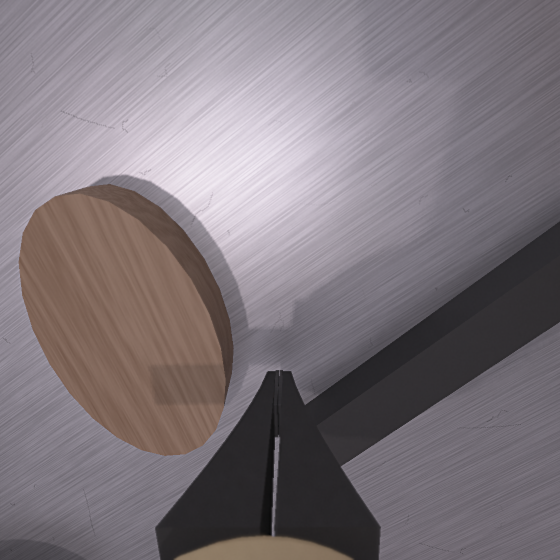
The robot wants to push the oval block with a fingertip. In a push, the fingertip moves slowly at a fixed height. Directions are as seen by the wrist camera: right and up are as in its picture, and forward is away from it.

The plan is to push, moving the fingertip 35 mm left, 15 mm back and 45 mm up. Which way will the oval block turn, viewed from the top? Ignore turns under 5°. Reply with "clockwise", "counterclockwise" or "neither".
counterclockwise

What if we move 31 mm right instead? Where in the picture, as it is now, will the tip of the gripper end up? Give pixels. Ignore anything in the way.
(359, 384)

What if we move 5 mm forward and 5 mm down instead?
(279, 393)

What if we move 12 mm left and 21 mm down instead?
(248, 438)

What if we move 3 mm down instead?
(279, 391)

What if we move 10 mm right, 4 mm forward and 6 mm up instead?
(304, 368)
